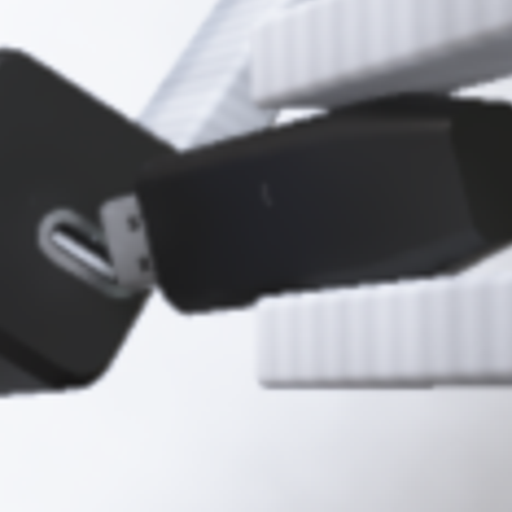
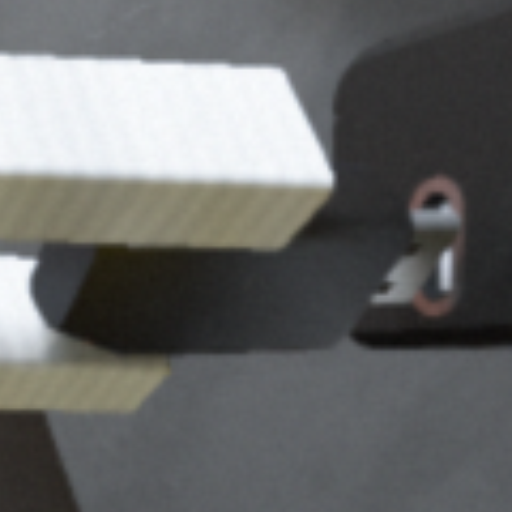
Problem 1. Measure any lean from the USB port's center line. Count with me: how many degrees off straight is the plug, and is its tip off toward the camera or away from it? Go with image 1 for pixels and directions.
1.8 degrees, toward the camera.

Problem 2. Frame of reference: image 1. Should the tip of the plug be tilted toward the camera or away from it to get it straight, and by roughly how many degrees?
Away from the camera, 1.8°

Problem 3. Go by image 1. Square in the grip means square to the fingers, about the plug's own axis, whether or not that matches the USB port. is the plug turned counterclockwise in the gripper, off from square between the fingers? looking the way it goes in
yes

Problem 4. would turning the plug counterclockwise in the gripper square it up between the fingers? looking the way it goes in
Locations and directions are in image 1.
no

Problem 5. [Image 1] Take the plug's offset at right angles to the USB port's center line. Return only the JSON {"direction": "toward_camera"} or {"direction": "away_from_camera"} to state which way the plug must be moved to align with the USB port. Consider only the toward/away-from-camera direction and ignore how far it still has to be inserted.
{"direction": "toward_camera"}

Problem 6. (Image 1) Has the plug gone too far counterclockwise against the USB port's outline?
No

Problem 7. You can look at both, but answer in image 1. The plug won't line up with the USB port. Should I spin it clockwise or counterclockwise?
Spin it 44.4° counterclockwise.
